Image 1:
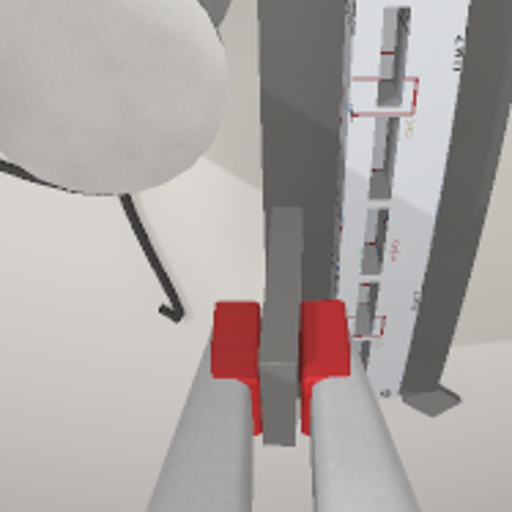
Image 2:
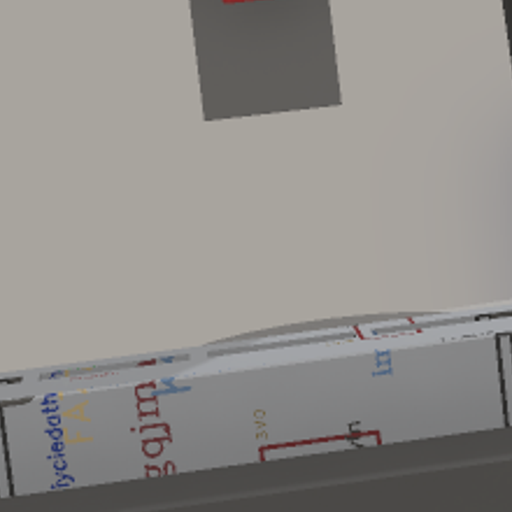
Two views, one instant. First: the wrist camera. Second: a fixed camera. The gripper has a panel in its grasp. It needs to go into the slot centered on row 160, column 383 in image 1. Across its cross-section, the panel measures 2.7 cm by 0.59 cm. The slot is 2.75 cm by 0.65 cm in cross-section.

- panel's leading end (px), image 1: [287, 255]
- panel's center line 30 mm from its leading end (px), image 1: [280, 372]
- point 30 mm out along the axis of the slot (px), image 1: [401, 235]
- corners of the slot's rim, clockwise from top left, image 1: [375, 117], [400, 117], [390, 200], [368, 200]
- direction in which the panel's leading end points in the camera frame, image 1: [0.03, -0.53, 0.85]
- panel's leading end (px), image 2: [272, 113]
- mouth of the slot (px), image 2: [281, 344]
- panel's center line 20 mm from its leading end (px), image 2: [260, 11]
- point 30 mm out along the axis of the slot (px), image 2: [261, 183]
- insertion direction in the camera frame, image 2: [0.12, 0.99, 0.10]
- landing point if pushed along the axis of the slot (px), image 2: [297, 318]
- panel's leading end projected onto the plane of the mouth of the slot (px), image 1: [285, 146]
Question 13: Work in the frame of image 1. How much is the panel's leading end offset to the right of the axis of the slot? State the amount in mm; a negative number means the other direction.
-25.5
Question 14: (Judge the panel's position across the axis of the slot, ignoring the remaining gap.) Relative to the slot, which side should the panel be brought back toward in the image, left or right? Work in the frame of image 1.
Right
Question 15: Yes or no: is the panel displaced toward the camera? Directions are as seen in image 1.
Yes
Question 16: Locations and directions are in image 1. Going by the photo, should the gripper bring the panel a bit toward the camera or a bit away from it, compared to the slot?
A bit away from the camera, 9.0 mm.
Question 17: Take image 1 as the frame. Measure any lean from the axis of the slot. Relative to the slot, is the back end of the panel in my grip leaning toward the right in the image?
No
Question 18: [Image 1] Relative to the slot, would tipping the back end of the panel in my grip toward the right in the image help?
Yes
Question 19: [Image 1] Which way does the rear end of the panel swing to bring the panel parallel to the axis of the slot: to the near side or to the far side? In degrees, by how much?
far side, 1°
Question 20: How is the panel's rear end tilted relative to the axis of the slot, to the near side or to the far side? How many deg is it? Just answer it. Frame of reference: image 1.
near side, 1°
